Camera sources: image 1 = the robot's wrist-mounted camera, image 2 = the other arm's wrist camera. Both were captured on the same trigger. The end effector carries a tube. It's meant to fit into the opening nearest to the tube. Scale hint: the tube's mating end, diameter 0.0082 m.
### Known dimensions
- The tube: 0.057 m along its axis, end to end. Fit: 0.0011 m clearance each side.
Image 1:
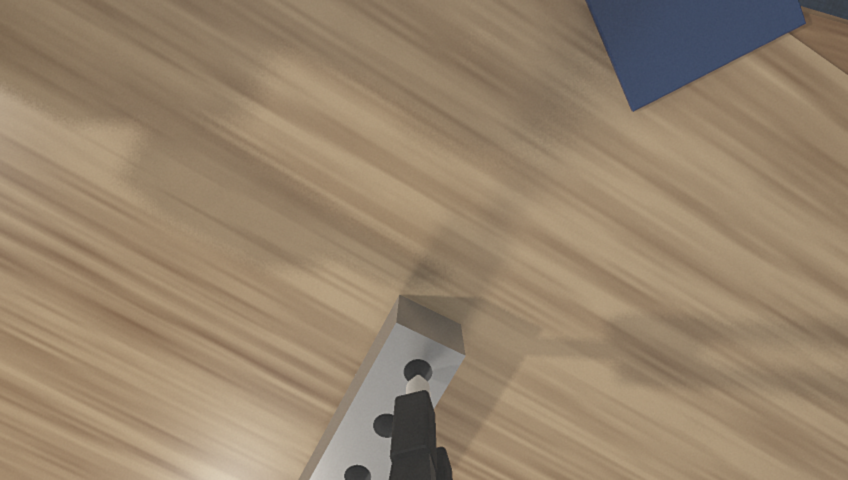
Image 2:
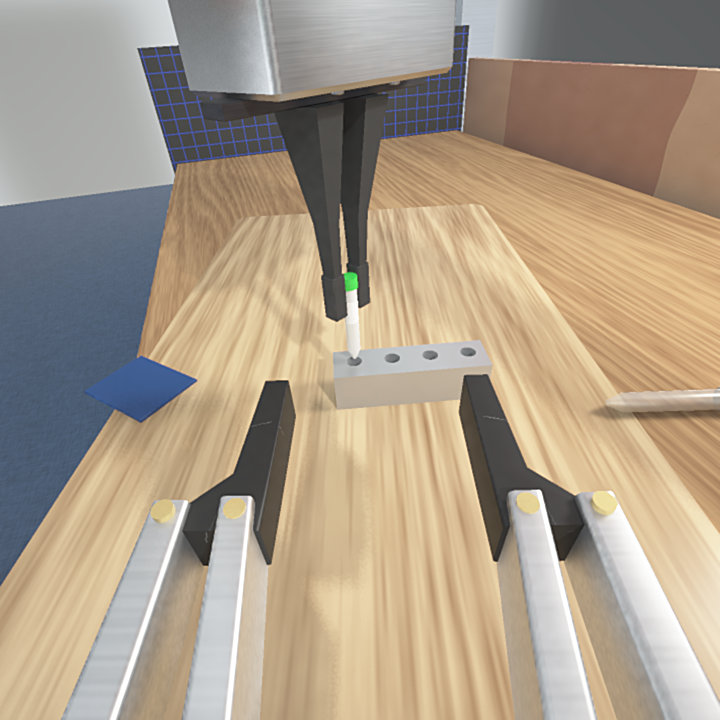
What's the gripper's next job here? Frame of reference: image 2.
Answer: It's lined up and straight, so slide it straight in.
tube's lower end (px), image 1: [418, 377]
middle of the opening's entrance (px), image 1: [417, 372]
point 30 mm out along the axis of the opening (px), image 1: [416, 420]
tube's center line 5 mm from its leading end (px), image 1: [418, 384]
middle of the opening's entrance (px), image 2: [354, 361]
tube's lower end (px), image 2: [354, 357]
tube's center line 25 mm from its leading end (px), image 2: [352, 324]
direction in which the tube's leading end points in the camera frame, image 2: [0.06, 0.80, 0.60]
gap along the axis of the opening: 2.5 mm
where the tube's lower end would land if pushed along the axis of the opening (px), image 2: [354, 360]
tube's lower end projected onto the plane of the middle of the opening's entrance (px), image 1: [418, 373]
